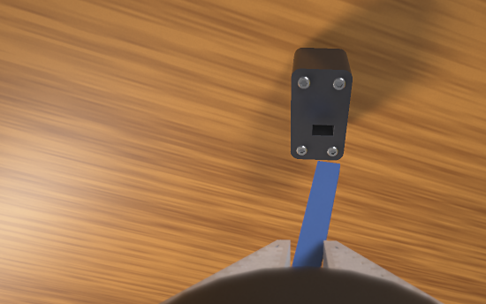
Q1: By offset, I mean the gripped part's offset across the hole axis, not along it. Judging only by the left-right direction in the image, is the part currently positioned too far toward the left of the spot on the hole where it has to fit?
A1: No
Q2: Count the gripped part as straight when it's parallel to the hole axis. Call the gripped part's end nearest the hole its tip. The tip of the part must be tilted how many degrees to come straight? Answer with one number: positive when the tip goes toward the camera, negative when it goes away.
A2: -14°
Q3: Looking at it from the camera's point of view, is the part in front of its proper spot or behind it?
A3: behind
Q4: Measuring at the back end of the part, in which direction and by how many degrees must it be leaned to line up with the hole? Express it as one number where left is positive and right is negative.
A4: -12°
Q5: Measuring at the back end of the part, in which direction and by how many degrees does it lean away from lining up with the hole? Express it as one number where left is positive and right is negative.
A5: +12°
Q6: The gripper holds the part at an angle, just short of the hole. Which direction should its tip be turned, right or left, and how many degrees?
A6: Left, 12 degrees
